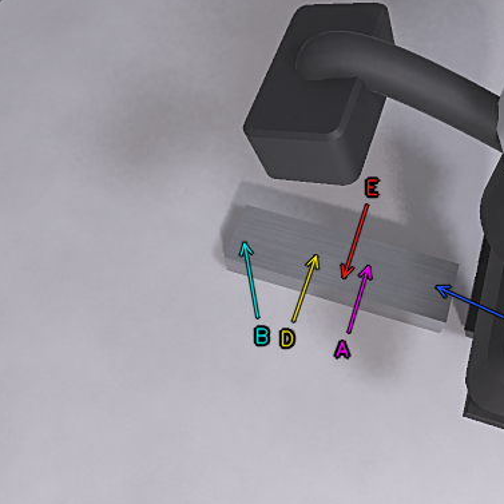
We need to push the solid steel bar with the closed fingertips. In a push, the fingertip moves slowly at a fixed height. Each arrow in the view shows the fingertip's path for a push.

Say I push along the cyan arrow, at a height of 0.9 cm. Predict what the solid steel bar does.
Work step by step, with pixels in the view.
The push goes from [257, 317] to [244, 243].
In the view, it goes mostly up.
The center of mass is at [340, 267].
The push's line passes left of the center of mass.
Pushing up, left of the center of mass, turns it clockwise.
Answer: It slides, and turns clockwise by about 20° (seen from above).
